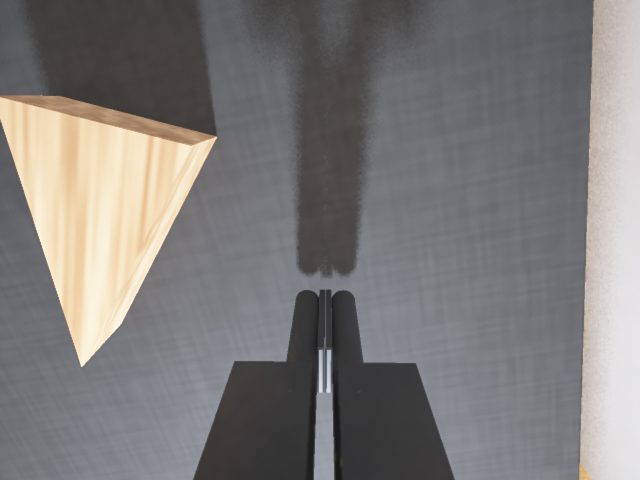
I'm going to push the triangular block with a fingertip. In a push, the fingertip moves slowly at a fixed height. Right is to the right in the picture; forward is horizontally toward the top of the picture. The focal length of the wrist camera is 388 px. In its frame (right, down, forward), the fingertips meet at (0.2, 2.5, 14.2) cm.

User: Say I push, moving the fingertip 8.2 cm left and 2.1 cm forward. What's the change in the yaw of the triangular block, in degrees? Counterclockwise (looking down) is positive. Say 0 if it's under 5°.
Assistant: -40
